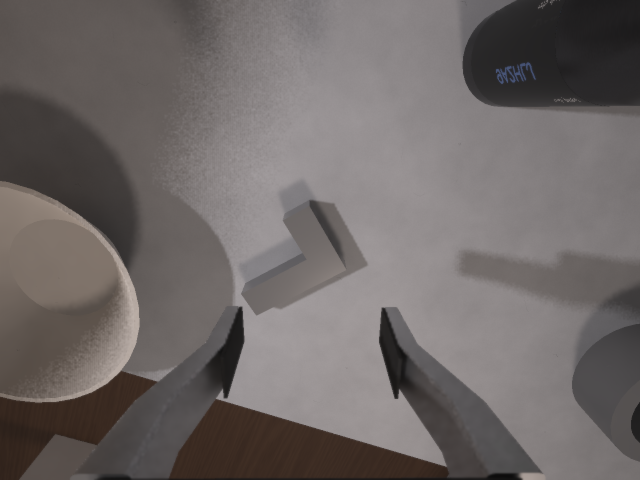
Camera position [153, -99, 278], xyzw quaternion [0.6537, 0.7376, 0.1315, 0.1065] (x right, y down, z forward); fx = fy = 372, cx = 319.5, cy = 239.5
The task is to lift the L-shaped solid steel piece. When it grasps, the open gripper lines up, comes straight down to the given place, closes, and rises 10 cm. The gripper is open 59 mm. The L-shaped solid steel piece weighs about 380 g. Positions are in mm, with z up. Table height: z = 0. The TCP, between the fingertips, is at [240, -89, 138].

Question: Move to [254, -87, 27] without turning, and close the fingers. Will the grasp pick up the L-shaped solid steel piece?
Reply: No.

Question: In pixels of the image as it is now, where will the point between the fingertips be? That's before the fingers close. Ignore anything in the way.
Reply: [313, 258]

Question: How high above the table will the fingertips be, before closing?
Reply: 27 mm

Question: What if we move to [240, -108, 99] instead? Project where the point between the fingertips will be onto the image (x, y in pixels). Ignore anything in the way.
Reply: [277, 280]

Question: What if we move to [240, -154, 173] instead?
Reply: [119, 362]
